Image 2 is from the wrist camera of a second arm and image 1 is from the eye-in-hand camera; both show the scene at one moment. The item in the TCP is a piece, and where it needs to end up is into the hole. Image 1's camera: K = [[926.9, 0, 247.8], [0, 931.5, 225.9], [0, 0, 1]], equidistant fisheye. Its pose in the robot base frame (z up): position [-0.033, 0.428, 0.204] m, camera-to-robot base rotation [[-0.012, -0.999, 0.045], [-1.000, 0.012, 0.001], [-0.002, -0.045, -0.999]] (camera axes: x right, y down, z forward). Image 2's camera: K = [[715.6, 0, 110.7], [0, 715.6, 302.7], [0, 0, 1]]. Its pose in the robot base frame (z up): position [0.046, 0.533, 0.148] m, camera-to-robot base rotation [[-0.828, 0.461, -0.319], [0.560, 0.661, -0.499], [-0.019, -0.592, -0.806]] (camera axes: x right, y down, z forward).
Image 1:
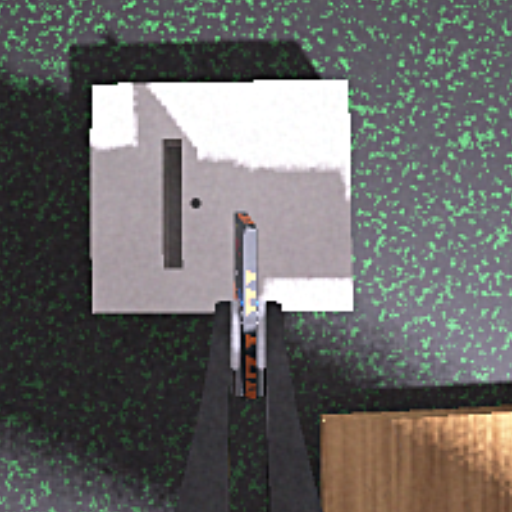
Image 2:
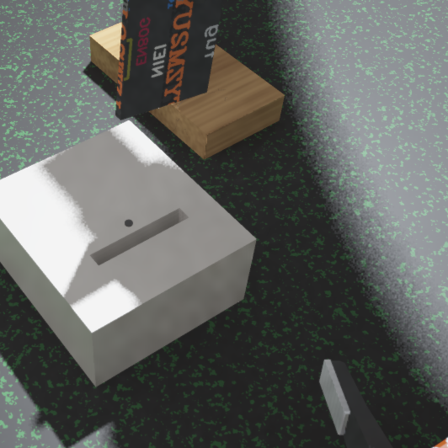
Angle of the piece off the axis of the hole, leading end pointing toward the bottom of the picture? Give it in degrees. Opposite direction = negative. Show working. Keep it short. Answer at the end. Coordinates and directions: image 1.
Leading end at [240, 282]
30 mm back along its center line: [249, 313]
If it were straight, that would be at [238, 285]
The difference has a component of 27.2 px toward the bottom of the picture
At about 7.19 px/mm, that's 27.2 / 7.19 = 3.8 mm
Its back end leans asin(3.8 / 30) = 7° that way, so its leading end points toward the top of the picture
Final answer: -7
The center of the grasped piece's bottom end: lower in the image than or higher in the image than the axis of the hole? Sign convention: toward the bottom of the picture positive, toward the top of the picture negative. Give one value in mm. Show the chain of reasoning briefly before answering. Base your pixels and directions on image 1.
Leading end at [240, 282], hole at [172, 203]
Gap along the axis ≈ 21.9 mm
Pushed straight in, it lands at [241, 280]
Its miss has a component of 77.3 px toward the bottom of the picture
Scale that way ≈ 5.13 px/mm
Offset = 77.3 / 5.13 = 15.1 mm
Final answer: 15.1
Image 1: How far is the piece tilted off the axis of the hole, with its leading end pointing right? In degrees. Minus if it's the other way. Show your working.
Leading end at [240, 282]
30 mm back along its center line: [249, 313]
If it were straight, that would be at [238, 285]
The difference has a component of 11.0 px right
At about 7.16 px/mm, that's 11.0 / 7.16 = 1.5 mm
Its back end leans asin(1.5 / 30) = 3° that way, so its leading end points left
Final answer: -3
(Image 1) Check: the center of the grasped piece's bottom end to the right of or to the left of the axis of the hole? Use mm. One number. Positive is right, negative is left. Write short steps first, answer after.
Leading end at [240, 282], hole at [172, 203]
Gap along the axis ≈ 21.9 mm
Pushed straight in, it lands at [241, 280]
Its miss has a component of 69.3 px right
Scale that way ≈ 5.1 px/mm
Offset = 69.3 / 5.1 = 13.6 mm
Final answer: 13.6
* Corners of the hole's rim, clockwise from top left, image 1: [162, 138], [181, 138], [182, 269], [163, 269]
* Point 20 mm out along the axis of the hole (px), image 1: [162, 195]
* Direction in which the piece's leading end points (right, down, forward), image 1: [-0.05, -0.08, 1.00]
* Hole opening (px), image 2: [140, 235]
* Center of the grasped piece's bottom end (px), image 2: [162, 104]
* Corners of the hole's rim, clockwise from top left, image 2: [89, 255], [179, 207], [189, 217], [98, 265]
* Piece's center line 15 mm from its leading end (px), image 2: [170, 40]
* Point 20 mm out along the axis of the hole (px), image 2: [141, 172]
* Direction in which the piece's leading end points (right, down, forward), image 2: [-0.06, 0.68, 0.73]
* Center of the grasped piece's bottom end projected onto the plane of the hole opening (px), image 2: [158, 176]
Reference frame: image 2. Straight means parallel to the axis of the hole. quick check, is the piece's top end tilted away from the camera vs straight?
yes
